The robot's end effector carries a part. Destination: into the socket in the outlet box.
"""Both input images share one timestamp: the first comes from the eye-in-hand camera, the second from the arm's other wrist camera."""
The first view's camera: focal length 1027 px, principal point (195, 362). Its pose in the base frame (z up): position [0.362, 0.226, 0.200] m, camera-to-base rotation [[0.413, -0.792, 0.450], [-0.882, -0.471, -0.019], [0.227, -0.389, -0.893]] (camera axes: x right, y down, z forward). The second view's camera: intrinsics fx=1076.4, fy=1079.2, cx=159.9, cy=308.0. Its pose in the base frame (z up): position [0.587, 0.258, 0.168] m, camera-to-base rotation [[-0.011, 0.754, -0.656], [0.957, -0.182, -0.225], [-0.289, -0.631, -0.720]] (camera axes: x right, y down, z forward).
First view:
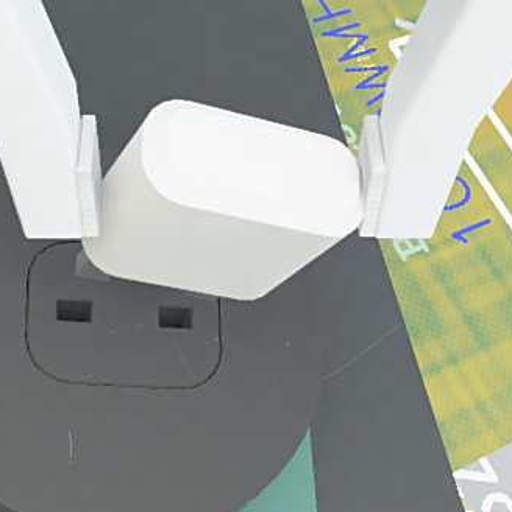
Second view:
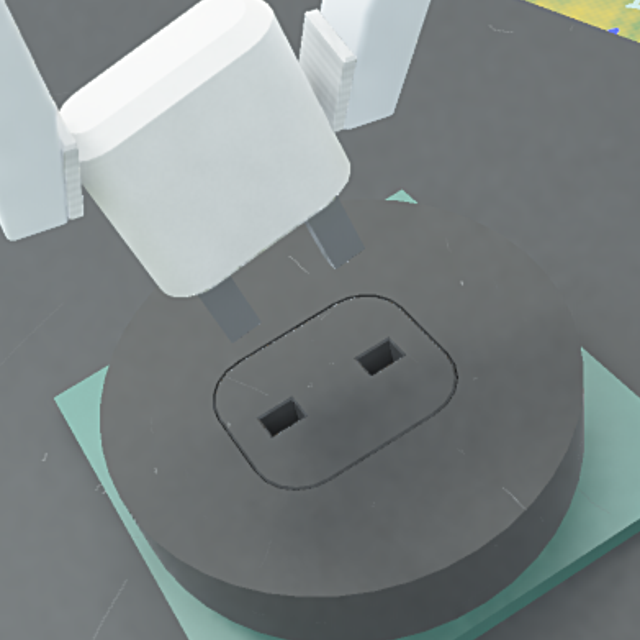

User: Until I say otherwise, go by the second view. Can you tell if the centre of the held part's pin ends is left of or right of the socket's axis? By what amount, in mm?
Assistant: left, 1.3 mm
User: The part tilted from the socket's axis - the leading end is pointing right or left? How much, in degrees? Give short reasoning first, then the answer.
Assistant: Leading end at (294, 291)
50 mm back along its center line: (160, 77)
If it were straight, that would be at (224, 65)
The difference has a component of 65.0 px left
At about 6.98 px/mm, that's 65.0 / 6.98 = 9.3 mm
Its back end leans asin(9.3 / 50) = 11° that way, so its leading end points right
Final answer: right, 11°
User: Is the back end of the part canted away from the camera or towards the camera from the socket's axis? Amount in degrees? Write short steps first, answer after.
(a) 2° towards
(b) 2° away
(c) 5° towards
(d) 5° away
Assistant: If it were straight, the part would be seen about 42° from end-on
It's seen about 47° from end-on
Its back end leans 47 - 42 = 5° away from the camera, so its leading end points towards the camera
Final answer: d
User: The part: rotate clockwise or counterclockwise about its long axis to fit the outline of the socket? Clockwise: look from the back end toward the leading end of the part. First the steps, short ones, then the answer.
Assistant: Across its leading end, its midline runs from (228, 338) to (360, 244)
Matched to the socket, that would run from (230, 340) to (358, 242)
So it's rolled about 3° clockwise
Final answer: counterclockwise
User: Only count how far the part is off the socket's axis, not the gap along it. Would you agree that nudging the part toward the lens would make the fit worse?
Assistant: No
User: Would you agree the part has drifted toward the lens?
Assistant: No
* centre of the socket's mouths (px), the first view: (125, 313)
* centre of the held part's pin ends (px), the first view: (146, 279)
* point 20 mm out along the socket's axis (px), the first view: (142, 270)
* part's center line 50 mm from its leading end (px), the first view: (257, 170)
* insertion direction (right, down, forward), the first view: [-0.23, 0.39, 0.89]
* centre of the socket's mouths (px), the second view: (331, 386)
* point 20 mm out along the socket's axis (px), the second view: (311, 320)
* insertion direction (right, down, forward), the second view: [0.29, 0.63, 0.72]
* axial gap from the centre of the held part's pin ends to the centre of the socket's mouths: 23.9 mm
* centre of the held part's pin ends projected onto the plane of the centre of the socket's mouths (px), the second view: (319, 372)
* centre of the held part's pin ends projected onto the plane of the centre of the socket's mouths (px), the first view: (125, 331)
